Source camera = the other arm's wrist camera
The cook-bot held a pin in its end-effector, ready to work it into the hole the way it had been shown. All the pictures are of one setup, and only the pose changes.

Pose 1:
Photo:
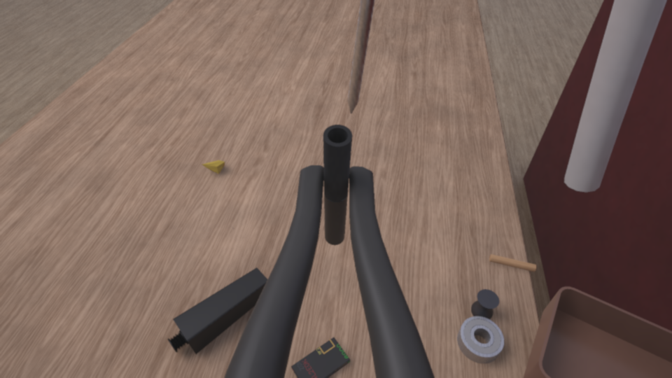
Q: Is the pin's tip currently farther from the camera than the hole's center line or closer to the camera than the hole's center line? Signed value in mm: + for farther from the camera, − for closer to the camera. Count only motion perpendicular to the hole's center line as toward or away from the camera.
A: -1.6

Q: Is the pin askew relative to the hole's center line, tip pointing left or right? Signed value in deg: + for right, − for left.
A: -3.5

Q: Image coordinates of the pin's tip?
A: (351, 113)

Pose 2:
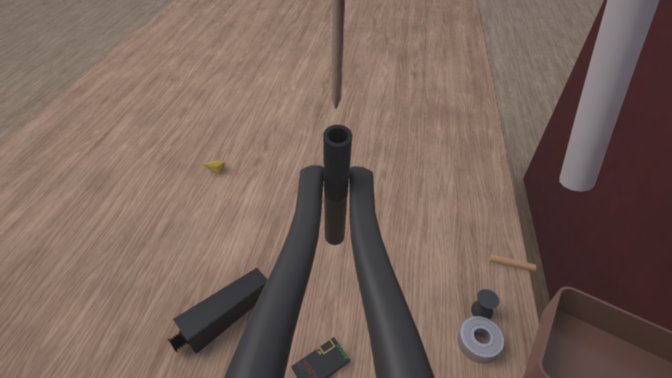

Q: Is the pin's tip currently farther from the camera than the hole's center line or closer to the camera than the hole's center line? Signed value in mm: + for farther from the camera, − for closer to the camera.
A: +2.0

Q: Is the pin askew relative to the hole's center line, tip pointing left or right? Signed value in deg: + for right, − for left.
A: 0.0

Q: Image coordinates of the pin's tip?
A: (336, 108)

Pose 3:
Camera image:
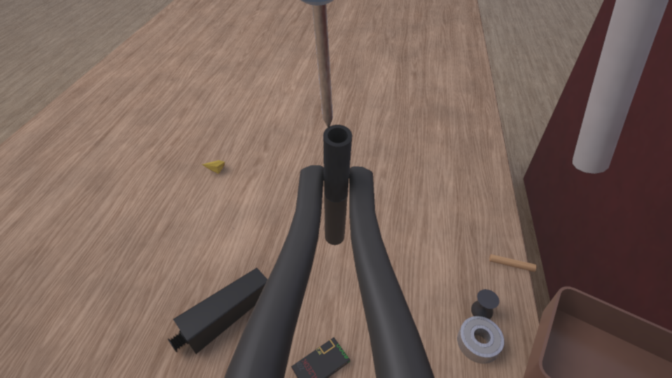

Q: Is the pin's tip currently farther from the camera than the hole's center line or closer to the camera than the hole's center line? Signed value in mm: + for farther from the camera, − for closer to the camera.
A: -0.9

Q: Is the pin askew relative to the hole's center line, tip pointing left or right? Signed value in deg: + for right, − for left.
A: +2.8

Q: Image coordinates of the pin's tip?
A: (328, 127)

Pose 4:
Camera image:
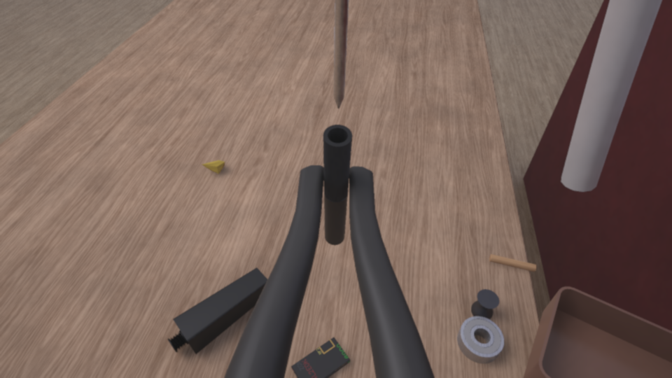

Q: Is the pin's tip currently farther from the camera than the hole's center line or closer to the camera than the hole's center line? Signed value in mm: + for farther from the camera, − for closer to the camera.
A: 0.0

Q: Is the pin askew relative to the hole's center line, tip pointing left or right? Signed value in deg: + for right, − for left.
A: 0.0

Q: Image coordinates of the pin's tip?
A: (338, 108)

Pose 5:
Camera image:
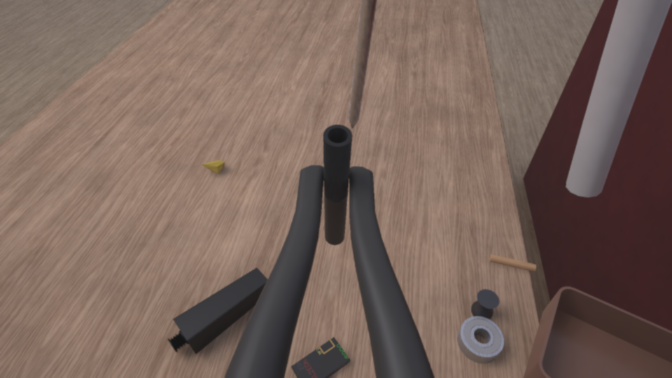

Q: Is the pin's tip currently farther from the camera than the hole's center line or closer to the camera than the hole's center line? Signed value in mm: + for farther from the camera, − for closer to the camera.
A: -4.7

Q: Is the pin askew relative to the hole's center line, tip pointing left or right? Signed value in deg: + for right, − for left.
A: -2.1

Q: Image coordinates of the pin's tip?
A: (352, 128)

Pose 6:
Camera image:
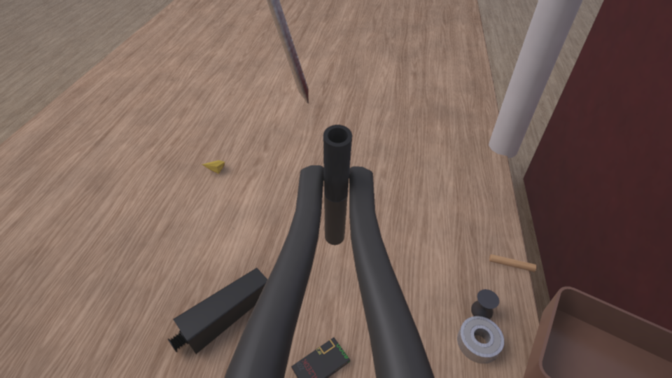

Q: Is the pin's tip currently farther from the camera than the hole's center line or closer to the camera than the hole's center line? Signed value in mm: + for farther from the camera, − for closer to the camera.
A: +4.3

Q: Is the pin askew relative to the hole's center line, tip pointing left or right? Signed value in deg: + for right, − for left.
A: +14.7

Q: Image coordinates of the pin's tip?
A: (308, 103)

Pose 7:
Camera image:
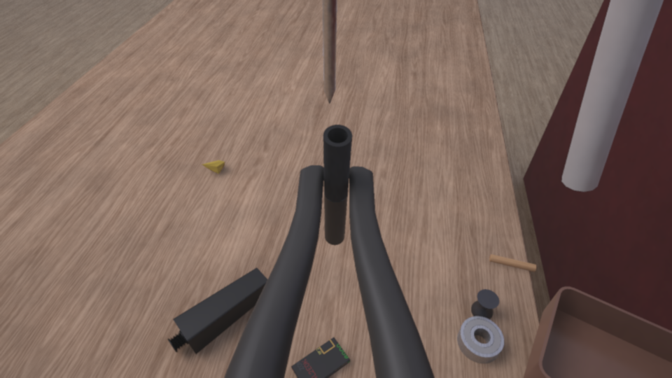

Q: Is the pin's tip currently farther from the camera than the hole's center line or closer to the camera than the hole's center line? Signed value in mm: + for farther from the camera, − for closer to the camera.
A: -3.3

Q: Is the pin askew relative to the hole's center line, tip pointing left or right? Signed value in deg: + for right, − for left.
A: +0.1

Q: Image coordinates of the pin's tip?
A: (329, 102)

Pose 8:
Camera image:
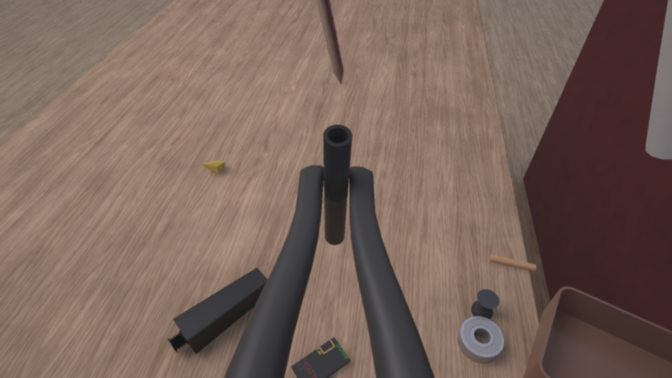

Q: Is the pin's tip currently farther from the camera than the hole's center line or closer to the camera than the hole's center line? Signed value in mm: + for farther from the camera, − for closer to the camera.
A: +0.5

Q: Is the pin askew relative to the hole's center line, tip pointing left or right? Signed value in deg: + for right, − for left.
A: +11.2

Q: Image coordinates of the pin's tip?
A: (341, 83)
